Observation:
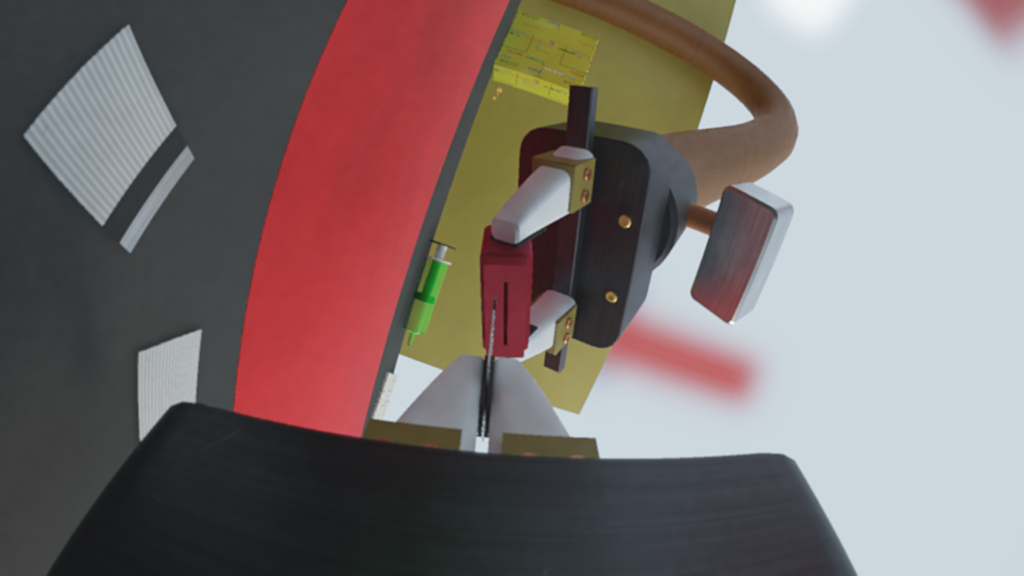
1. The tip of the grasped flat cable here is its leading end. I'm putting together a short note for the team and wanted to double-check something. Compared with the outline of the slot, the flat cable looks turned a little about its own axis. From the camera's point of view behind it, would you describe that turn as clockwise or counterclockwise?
Clockwise
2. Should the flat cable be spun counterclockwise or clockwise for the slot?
Counterclockwise
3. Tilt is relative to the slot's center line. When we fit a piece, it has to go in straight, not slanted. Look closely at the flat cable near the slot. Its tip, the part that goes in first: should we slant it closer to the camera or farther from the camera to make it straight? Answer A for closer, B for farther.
A
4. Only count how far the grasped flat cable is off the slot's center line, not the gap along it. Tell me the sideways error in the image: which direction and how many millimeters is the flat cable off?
Left, 4 mm
